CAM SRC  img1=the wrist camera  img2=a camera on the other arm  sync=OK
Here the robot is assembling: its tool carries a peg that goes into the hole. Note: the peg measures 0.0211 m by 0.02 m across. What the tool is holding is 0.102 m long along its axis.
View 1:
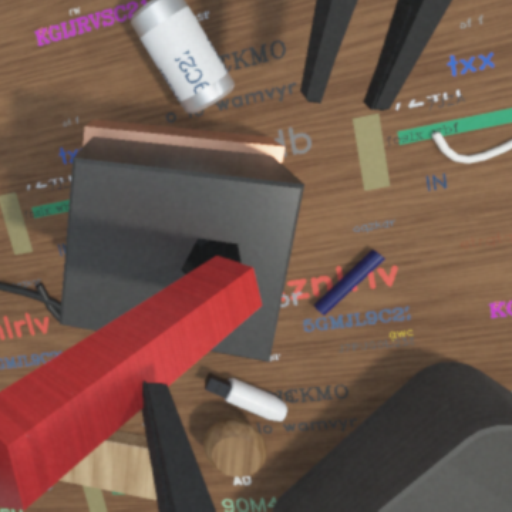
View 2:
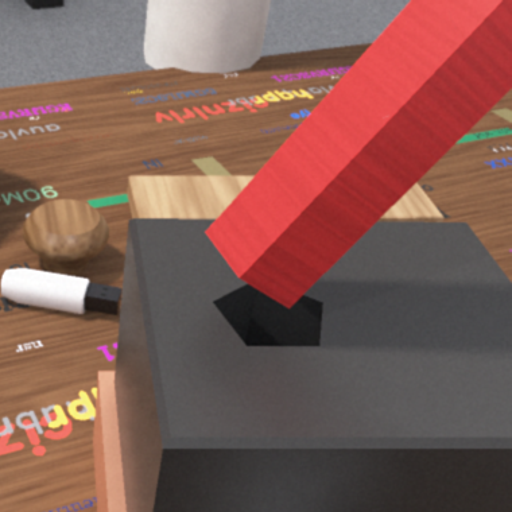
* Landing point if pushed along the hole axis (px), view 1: [229, 273]
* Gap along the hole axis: 9.9 mm
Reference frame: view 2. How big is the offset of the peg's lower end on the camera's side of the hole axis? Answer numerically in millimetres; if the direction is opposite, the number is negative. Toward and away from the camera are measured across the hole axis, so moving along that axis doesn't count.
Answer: 0.0
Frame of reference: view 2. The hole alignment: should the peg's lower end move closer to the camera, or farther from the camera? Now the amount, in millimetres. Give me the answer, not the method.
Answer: 0.0 mm
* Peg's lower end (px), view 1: [232, 285]
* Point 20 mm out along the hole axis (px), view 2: [293, 227]
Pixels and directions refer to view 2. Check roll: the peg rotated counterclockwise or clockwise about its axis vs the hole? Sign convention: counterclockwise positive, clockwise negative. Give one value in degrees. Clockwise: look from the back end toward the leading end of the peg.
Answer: 4.4
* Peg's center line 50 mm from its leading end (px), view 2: [459, 46]
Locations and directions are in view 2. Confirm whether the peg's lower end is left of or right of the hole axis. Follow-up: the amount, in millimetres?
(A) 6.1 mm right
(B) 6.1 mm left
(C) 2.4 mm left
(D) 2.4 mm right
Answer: B
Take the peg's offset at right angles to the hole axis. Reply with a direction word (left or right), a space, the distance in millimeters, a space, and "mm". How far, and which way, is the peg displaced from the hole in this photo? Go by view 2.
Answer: left 6.1 mm
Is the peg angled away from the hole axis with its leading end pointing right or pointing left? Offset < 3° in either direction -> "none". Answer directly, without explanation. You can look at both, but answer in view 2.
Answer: Left
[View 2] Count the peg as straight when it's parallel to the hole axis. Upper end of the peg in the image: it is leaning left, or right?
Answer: right
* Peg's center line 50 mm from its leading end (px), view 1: [144, 350]
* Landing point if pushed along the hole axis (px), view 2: [241, 306]
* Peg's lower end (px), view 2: [250, 266]
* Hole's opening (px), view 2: [271, 313]
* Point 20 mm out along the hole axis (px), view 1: [219, 290]
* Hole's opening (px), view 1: [213, 265]
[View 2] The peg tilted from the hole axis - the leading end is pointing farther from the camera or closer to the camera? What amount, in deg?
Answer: Closer, 18.5°
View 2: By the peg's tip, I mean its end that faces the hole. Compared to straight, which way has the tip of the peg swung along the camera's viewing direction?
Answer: Toward the camera
